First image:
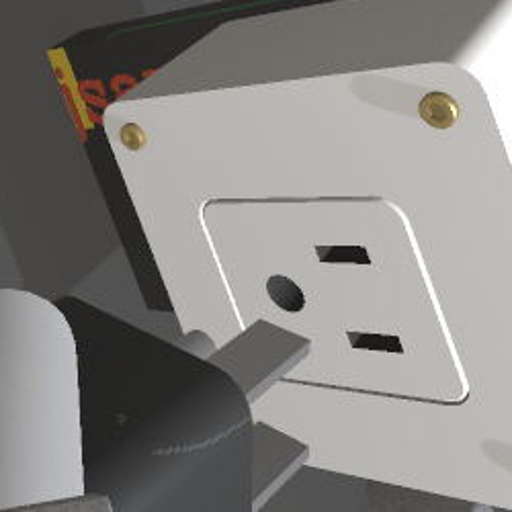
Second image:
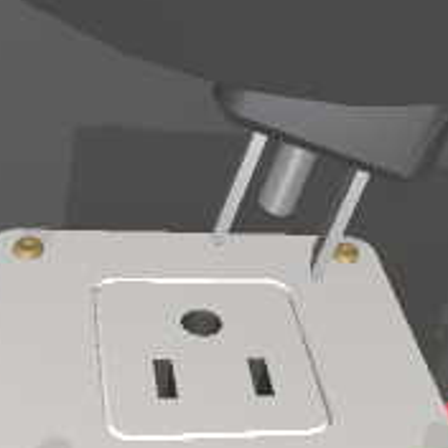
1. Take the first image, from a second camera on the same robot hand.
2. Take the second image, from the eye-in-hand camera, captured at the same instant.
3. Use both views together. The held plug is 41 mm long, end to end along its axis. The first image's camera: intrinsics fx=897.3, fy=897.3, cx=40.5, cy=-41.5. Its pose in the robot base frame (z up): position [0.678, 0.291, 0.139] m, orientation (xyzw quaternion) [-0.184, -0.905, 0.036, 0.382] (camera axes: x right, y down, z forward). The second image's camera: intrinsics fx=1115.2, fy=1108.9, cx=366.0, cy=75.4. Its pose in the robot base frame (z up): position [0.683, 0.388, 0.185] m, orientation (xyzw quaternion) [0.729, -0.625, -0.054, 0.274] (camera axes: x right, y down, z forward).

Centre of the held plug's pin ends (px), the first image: (246, 367)
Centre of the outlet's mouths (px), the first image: (323, 296)
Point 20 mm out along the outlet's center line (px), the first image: (252, 391)
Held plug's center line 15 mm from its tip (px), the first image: (167, 431)
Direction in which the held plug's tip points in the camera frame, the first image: [0.71, -0.13, 0.69]
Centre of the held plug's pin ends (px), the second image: (270, 229)
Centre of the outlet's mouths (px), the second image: (207, 351)
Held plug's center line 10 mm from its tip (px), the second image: (298, 164)
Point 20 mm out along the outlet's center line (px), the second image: (231, 229)
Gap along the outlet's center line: 0.0215 m
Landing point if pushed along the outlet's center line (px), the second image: (242, 359)
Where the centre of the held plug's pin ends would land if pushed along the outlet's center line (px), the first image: (323, 266)

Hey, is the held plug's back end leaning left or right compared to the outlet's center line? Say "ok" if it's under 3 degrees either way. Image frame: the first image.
Left

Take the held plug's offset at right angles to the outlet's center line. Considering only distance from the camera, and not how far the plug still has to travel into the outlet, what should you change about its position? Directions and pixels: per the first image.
Move it farther from the camera

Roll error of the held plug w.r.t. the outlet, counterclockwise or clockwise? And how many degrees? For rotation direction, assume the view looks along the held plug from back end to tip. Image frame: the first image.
16.9 degrees clockwise

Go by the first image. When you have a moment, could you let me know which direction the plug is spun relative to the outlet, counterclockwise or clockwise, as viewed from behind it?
Clockwise

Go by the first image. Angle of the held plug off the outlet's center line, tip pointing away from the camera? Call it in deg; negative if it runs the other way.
6.5
